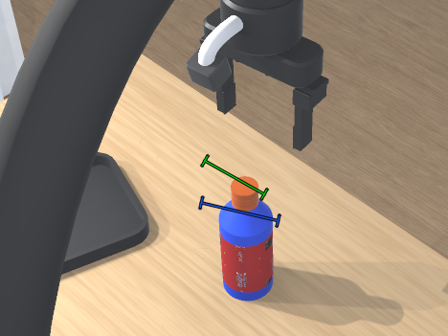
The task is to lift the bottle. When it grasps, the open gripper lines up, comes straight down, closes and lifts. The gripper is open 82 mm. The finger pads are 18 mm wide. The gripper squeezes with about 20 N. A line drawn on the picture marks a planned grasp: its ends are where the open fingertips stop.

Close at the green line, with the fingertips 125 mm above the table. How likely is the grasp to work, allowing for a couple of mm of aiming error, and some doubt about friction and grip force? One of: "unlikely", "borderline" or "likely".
unlikely
